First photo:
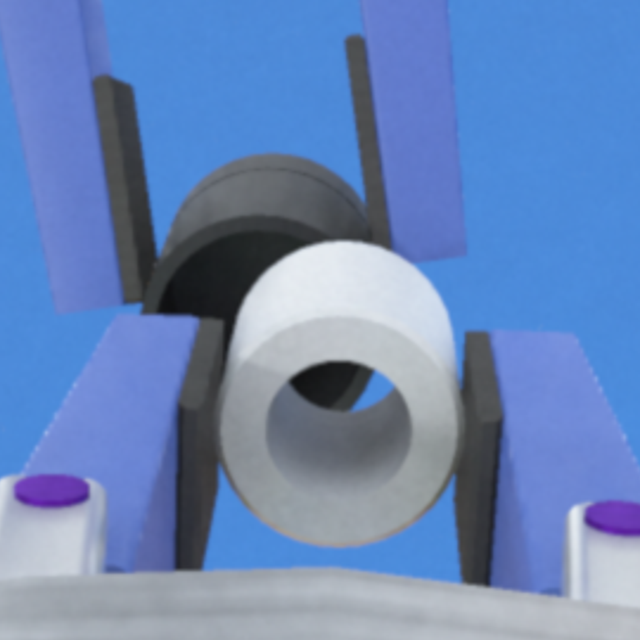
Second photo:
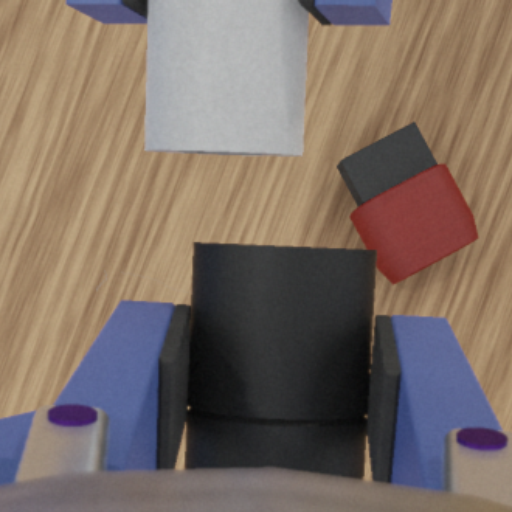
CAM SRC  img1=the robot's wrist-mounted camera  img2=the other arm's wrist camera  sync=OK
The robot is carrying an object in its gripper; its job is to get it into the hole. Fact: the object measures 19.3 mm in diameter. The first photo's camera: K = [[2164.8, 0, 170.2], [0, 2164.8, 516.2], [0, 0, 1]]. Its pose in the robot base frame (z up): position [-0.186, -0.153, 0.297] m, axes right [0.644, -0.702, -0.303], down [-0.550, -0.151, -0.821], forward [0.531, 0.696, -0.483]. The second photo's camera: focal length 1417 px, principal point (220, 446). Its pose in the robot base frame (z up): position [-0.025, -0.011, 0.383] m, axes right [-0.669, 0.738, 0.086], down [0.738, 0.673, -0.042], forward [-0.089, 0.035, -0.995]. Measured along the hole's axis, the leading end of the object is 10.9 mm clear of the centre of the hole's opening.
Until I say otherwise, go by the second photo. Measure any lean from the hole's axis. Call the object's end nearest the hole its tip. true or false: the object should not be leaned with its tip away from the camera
true
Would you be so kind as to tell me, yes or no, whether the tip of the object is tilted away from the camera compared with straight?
Yes
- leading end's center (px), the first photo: (342, 350)
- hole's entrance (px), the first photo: (259, 333)
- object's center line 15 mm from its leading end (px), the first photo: (340, 394)
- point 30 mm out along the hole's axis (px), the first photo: (240, 437)
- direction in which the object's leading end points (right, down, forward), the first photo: [0.09, -0.31, 0.95]
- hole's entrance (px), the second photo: (285, 246)
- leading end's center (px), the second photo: (223, 153)
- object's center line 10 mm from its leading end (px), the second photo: (226, 68)
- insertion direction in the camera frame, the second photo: [-0.04, 0.99, 0.14]
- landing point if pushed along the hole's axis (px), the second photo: (219, 243)
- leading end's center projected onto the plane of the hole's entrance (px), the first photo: (344, 316)
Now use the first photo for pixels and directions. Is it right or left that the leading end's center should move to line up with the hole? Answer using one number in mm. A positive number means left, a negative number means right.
7.6
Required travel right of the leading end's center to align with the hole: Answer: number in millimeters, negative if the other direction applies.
-7.6
